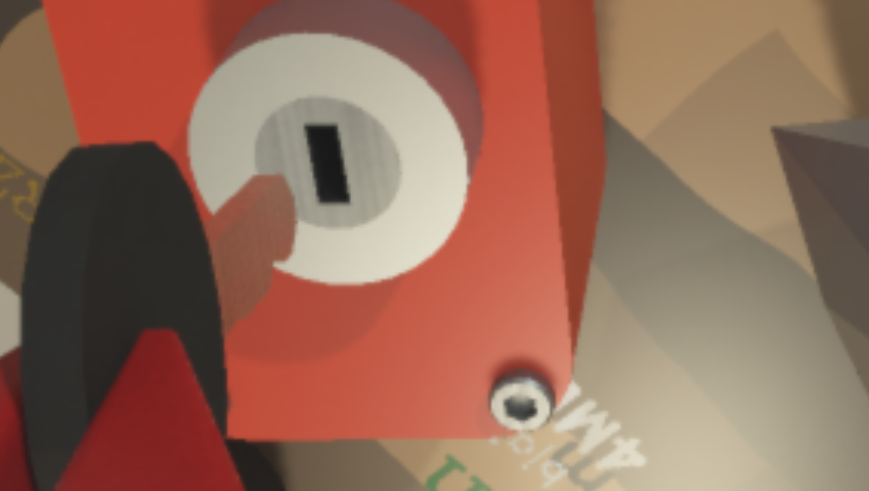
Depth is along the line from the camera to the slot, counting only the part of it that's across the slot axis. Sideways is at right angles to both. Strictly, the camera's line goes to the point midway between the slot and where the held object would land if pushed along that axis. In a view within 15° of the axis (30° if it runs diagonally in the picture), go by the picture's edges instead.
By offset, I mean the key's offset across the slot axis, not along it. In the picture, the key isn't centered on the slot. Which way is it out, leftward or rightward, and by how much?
Leftward, 2 mm
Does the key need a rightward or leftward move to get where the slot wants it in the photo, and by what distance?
Rightward, 2 mm
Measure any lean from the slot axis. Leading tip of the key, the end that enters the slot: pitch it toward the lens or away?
Toward the lens
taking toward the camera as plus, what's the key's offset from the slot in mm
+3 mm
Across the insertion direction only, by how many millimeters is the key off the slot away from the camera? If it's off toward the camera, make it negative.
-3 mm
